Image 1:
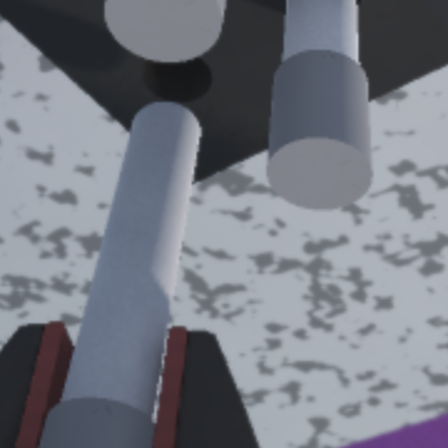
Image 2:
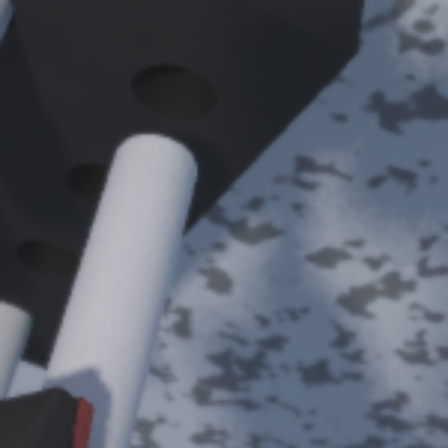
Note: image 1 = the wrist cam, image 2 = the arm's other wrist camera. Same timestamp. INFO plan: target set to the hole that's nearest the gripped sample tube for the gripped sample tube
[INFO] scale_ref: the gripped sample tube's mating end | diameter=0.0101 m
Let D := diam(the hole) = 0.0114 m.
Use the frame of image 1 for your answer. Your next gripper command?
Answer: It's lined up and straight, so guide it straight in.
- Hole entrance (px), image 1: (176, 76)
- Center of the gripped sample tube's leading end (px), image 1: (167, 123)
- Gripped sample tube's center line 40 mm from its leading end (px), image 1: (110, 395)
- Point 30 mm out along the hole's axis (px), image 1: (142, 238)
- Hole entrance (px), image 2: (174, 93)
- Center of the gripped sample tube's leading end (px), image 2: (158, 156)
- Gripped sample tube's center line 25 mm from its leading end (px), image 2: (101, 359)
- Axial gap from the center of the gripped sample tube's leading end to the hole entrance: 9.8 mm
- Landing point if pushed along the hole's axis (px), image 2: (176, 92)
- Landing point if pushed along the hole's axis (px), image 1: (177, 77)
